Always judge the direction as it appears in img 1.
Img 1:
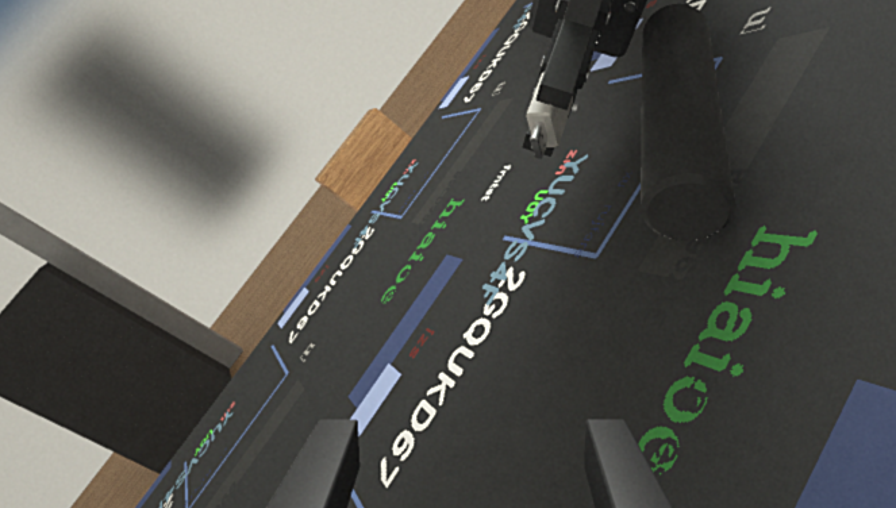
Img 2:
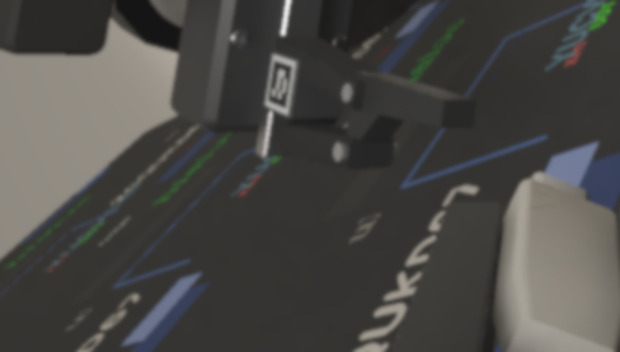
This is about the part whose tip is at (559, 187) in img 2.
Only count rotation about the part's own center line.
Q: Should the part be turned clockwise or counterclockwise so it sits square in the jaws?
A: Clockwise
